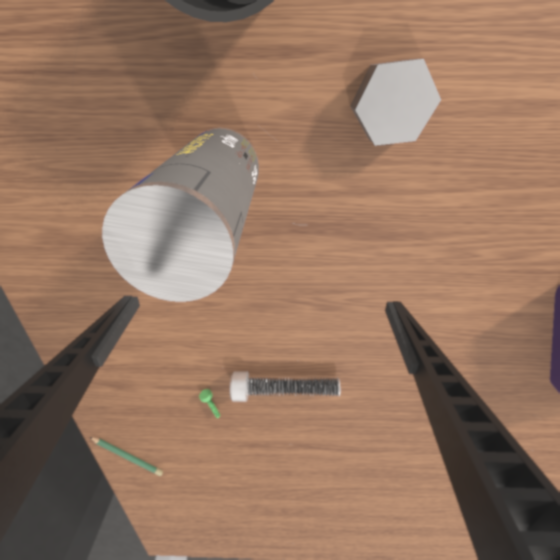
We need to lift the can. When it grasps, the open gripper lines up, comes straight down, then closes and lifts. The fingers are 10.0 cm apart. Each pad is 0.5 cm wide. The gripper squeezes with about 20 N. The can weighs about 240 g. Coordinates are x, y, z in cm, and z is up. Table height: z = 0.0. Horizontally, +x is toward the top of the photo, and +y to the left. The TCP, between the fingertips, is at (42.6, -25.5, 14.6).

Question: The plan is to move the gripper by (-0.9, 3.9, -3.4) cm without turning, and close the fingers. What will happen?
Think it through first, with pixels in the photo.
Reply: Open fingertips: (93, 274) and (289, 278)
Their height above the table: 11.2 cm
Way in: clear.
The fingers overlap it by 2.2 cm from their tips.
They only catch its edge, so the first finger pushes it aside.
Answer: A finger catches its edge, and pushes it aside.
